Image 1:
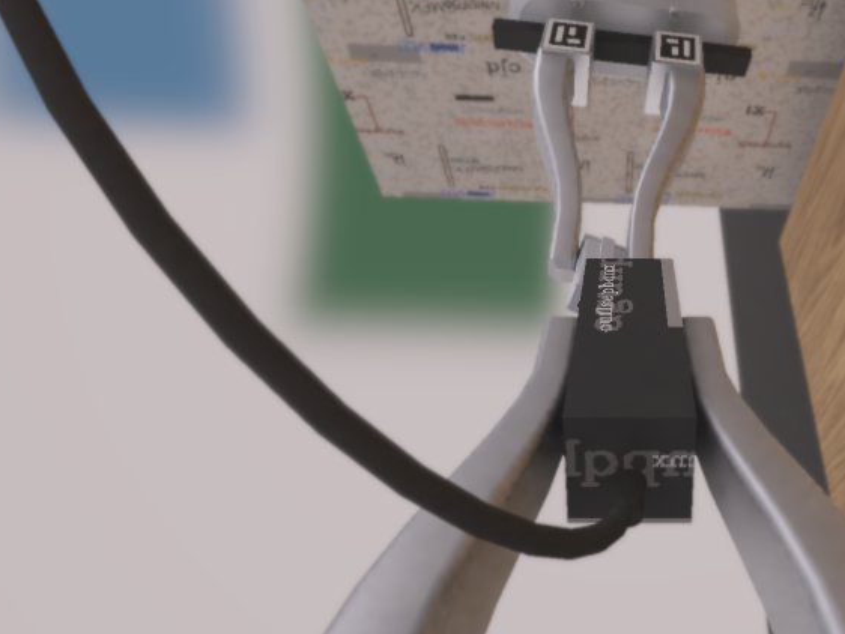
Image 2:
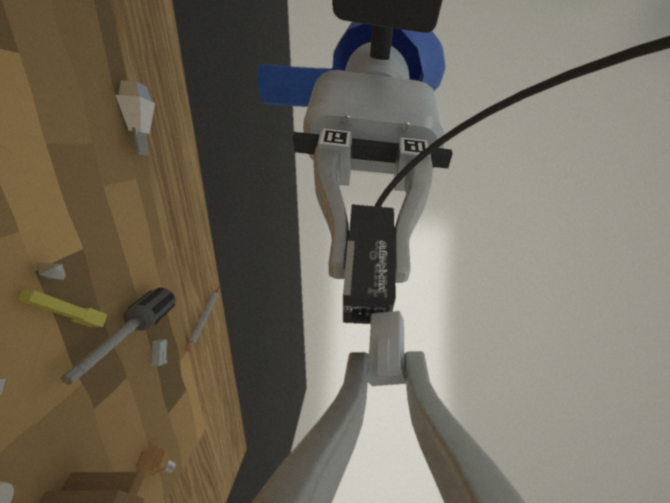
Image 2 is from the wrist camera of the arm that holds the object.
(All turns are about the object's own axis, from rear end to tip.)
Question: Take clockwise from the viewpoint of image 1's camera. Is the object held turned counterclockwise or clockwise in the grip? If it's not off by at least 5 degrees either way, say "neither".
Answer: Clockwise

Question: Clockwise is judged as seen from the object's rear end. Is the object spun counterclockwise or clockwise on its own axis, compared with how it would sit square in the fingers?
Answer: Counterclockwise
